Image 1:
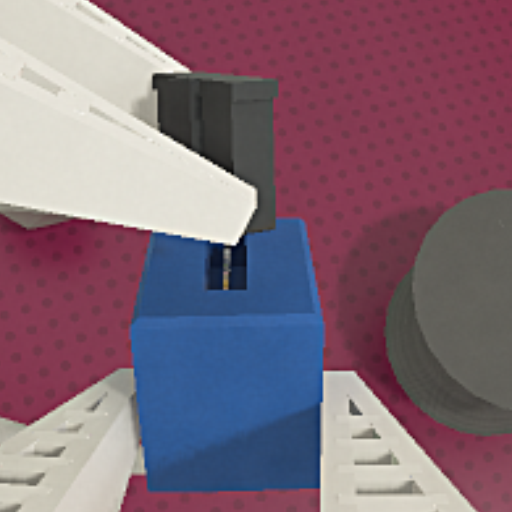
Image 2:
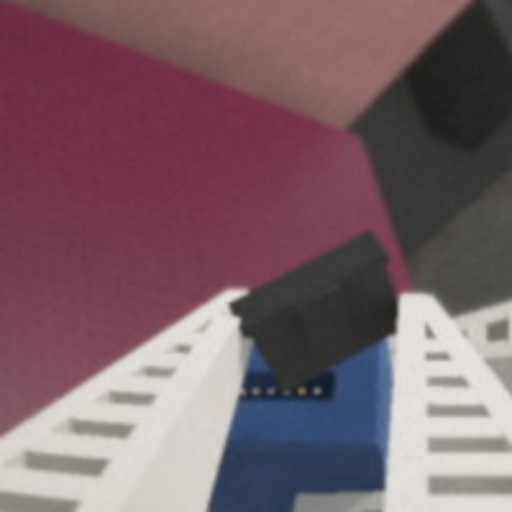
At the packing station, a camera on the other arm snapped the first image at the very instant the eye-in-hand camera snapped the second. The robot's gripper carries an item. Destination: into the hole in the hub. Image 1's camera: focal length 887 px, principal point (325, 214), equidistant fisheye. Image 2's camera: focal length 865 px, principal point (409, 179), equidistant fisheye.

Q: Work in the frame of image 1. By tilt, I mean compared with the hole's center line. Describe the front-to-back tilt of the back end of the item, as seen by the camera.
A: Leaning away from the camera
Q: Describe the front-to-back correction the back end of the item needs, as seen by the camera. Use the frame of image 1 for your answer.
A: Leaning toward the camera
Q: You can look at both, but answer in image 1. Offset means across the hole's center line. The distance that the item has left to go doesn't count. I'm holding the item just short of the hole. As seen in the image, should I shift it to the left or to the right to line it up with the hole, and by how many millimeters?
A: To the right, 1.2 mm
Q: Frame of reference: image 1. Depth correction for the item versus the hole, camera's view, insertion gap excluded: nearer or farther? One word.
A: farther
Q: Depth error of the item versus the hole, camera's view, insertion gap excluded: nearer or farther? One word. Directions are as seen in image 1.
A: nearer
